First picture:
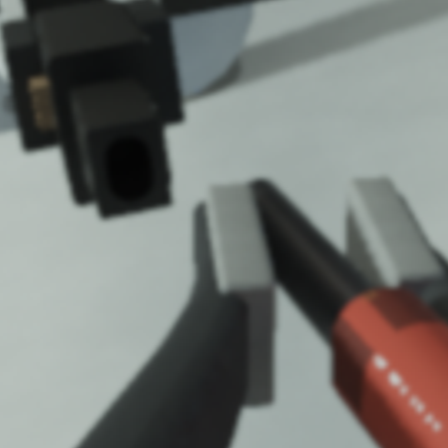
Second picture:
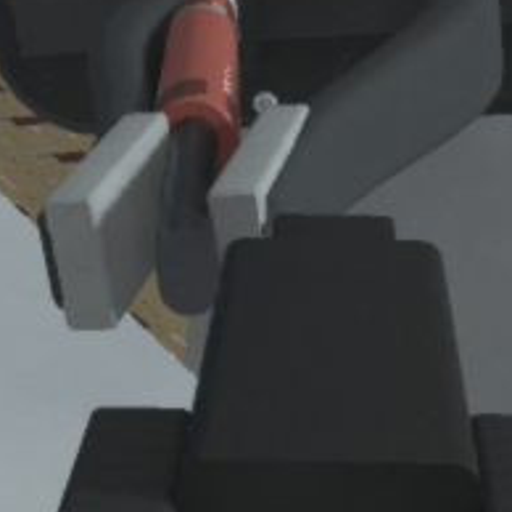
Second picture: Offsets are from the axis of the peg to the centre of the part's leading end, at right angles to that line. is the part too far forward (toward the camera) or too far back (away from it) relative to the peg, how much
too far forward, 4.2 mm
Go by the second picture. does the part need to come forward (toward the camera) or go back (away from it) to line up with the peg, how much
back, 4.2 mm
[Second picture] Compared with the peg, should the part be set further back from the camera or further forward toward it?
Further back
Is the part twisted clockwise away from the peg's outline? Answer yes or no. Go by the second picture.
Yes
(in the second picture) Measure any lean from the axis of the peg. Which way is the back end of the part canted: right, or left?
It's canted left.
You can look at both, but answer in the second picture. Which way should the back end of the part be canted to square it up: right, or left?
It should be canted right.
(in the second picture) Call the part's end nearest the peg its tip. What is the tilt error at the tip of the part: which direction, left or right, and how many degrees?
Right, 5°
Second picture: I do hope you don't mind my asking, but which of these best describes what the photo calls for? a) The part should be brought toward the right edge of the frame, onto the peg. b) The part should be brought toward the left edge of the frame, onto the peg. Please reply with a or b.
b
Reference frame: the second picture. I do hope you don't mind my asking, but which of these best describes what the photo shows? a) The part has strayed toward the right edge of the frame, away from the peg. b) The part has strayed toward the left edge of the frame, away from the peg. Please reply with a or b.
a
